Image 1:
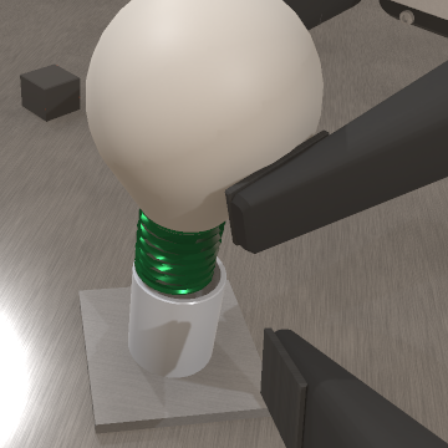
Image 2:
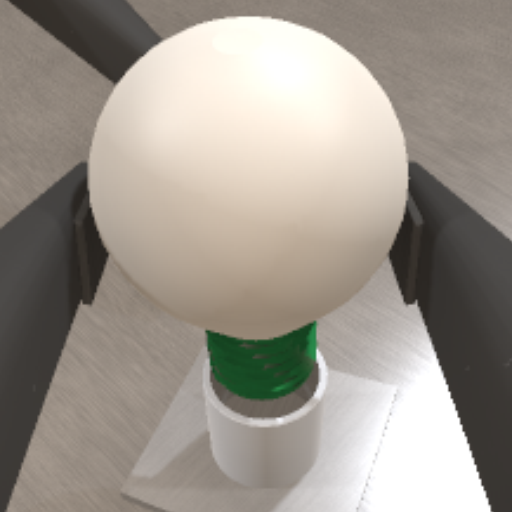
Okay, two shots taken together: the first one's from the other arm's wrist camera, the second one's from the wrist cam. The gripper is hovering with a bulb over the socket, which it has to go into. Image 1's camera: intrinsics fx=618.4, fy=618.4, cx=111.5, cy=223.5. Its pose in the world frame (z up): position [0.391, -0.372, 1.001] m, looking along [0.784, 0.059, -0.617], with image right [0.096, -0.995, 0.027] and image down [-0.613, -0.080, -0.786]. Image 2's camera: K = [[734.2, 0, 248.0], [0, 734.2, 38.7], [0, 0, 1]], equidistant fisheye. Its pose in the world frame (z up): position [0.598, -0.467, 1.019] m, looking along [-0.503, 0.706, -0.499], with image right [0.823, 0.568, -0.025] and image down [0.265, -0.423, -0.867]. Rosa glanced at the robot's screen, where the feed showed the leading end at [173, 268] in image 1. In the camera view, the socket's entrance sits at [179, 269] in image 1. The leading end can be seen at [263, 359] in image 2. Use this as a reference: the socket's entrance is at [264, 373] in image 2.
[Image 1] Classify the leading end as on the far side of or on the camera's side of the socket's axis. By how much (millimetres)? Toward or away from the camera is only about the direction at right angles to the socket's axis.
2.0 mm to the camera's side

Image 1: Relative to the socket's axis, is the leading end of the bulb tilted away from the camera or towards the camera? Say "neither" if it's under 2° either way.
neither

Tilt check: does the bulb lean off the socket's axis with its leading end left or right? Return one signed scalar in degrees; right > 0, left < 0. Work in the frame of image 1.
-2

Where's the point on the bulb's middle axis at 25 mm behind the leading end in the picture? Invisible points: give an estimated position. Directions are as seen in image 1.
[183, 206]

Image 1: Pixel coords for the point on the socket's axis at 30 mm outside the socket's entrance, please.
[189, 193]

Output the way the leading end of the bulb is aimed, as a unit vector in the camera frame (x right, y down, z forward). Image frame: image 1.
[-0.05, 0.77, 0.64]

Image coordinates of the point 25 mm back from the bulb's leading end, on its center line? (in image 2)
[258, 295]

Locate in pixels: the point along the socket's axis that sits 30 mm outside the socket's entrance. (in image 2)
[263, 295]

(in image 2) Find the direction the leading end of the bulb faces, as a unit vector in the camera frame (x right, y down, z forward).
[0.06, 0.86, 0.51]

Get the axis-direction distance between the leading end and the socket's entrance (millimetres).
2.2

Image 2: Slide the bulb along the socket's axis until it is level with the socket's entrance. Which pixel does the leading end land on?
[263, 364]

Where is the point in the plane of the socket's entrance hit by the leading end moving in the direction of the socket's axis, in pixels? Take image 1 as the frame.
[172, 273]
